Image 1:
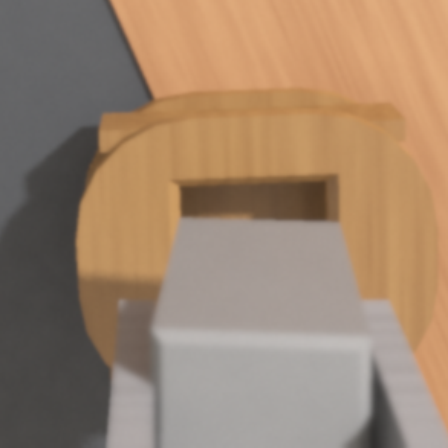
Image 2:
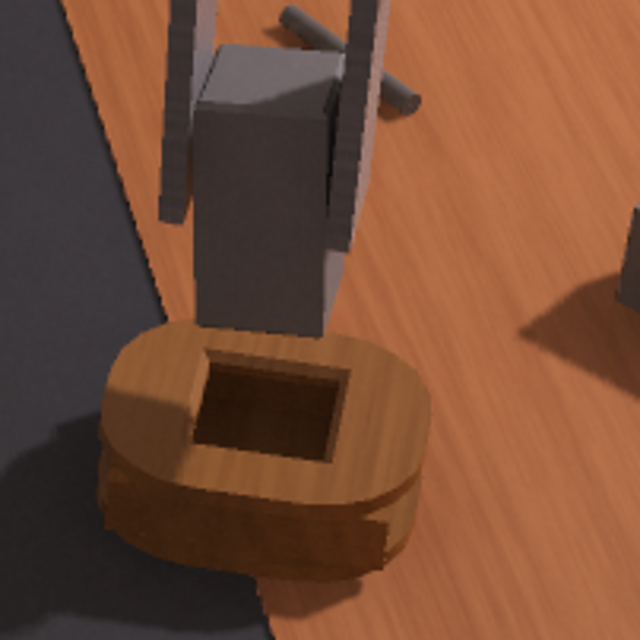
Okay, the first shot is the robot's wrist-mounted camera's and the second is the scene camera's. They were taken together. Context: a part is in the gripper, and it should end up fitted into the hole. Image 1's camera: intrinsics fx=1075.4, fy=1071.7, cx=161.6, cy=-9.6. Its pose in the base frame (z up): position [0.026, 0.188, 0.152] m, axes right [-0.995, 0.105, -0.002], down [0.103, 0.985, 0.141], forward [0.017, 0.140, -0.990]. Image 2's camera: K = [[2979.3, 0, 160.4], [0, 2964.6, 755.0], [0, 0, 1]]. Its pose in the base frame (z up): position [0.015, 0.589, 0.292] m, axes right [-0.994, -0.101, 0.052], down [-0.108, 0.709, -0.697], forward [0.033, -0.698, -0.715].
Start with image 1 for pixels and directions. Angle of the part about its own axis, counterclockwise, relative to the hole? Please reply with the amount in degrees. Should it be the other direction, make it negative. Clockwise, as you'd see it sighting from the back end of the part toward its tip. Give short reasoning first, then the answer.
Across its tip, its midline runs from (187, 292) to (330, 297)
Matched to the hole, that would run from (187, 295) to (330, 294)
So it's rolled about 2° clockwise
Answer: -2
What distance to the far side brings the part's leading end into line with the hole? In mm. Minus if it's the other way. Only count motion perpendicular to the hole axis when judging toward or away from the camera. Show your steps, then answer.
Image 1: tip at (258, 295), hole at (256, 257)
Image 2: tip at (270, 301), hole at (266, 404)
Let g be the gap along the axis, d the offset away from image 1's camera, and s the offset to the right in image 1
s ≈ -0.7 mm
In image 1 it looks 4.2 mm out along the axis: 0.38 g + 0.92 d + 0.01 s = 4.2
In image 2 it looks 14.7 mm out along the axis: 0.78 g - 0.62 d + 0.06 s = 14.7
Solving: g = 17.0 mm, d = -2.4 mm
Answer: 2.4
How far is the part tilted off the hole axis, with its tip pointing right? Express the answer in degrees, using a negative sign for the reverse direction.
4
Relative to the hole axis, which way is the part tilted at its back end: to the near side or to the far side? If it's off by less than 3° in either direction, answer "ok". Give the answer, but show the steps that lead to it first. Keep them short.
If it were straight, the part would be seen about 24° from end-on
It's seen about 20° from end-on
Its back end leans 24 - 20 = 4° to the near side, so its tip points to the far side
Answer: near side
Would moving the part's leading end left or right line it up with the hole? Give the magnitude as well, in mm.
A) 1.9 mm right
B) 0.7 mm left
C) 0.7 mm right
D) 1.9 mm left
C
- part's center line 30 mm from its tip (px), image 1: (259, 411)
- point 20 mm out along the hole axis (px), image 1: (270, 325)
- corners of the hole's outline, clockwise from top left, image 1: (179, 189), (328, 183), (331, 324), (184, 330)
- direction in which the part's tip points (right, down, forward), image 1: [0.09, -0.07, 0.99]
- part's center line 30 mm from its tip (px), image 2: (271, 114)
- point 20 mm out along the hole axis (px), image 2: (277, 295)
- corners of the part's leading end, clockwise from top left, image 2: (224, 266), (336, 277), (317, 338), (202, 327)
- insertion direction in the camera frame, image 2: [-0.05, 0.70, 0.72]
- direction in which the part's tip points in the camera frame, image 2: [0.02, 0.76, 0.65]
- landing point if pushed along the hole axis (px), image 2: (261, 394)
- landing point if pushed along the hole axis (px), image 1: (247, 241)
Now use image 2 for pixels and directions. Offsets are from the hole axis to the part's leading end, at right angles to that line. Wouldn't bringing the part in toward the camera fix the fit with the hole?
Yes
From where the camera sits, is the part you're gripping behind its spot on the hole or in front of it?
Behind
